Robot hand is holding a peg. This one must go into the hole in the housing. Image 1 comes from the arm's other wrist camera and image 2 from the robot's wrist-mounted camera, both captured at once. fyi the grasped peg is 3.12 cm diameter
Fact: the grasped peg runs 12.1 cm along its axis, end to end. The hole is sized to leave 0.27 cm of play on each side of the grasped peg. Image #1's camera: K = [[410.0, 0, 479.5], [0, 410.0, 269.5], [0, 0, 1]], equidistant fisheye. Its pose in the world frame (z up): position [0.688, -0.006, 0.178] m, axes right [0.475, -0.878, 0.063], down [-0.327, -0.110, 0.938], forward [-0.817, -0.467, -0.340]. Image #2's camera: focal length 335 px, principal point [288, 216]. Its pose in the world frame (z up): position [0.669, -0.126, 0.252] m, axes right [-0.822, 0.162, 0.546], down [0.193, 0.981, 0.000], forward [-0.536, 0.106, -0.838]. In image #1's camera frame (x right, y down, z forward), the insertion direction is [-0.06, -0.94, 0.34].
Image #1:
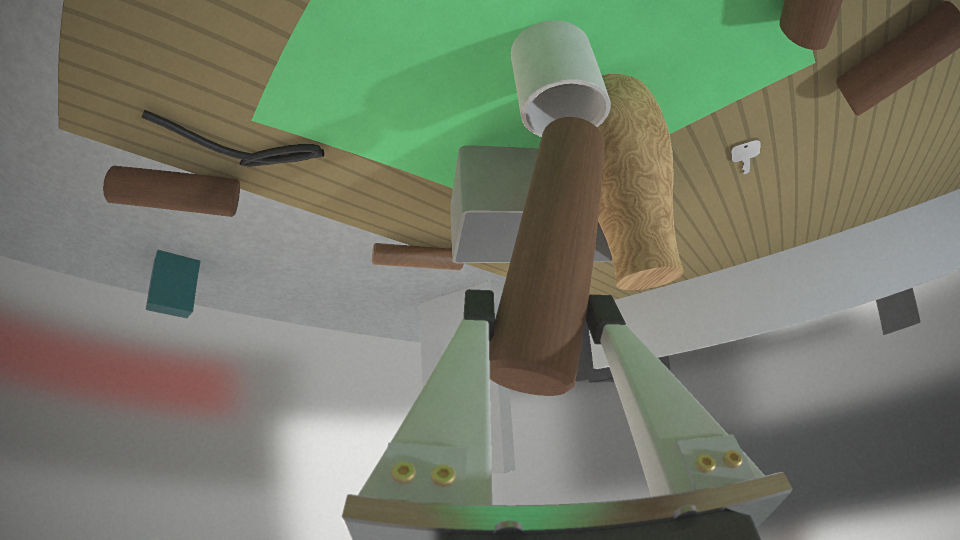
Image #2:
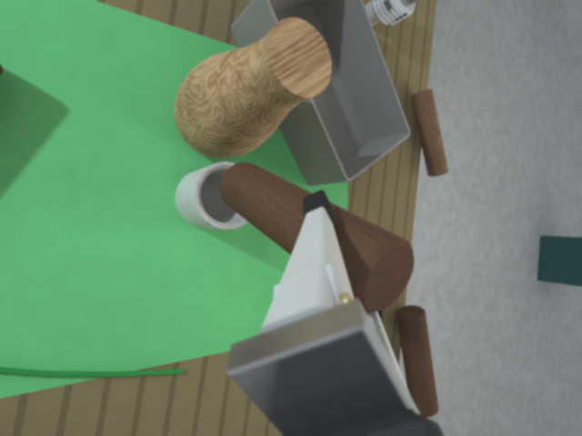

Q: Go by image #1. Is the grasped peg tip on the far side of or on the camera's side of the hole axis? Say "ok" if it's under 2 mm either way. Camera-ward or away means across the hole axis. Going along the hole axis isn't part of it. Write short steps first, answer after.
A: Image #1: tip at [573, 139], hole at [566, 112]
Image #2: tip at [241, 185], hole at [228, 195]
Let g be the gap along the axis, d the offset away from image #1's camera, and s the offset to the right in image #1
s ≈ 0.3 mm
In image #1 it looks 14.1 mm out along the axis: 0.76 g + 0.64 d = 14.1
In image #2 it looks -5.6 mm across the axis (down is positive): -0.76 d - 0.65 s = -5.6
Solving: g = 12.6 mm, d = 7.1 mm
So: far side

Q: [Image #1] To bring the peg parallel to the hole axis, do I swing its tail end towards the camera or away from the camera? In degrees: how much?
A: 16 degrees away

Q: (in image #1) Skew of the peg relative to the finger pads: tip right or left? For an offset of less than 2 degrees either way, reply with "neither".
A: right

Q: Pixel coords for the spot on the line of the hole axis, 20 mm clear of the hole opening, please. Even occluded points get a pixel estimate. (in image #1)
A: [573, 143]

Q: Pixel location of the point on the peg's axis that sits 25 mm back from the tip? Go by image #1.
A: [567, 174]

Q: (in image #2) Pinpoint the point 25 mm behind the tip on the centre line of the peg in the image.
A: [260, 197]

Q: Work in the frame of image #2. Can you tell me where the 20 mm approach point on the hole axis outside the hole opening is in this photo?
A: [241, 194]

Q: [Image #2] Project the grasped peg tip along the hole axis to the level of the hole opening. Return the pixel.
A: [233, 186]

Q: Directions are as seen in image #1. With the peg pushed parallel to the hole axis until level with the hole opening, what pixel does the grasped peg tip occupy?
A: [569, 120]
